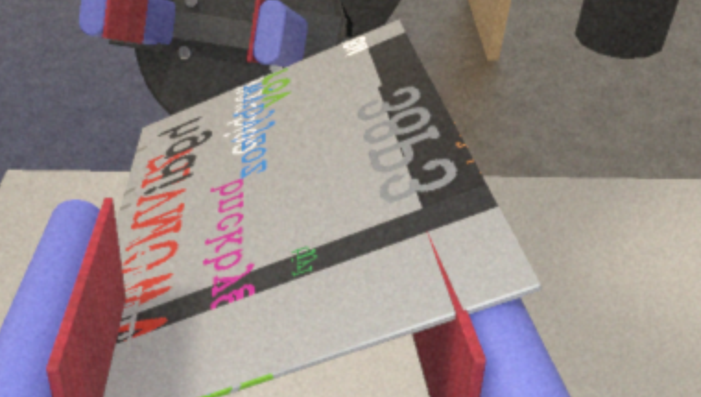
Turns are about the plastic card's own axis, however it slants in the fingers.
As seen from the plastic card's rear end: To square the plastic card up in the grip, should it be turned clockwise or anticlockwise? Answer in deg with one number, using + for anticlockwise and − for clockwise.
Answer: -22
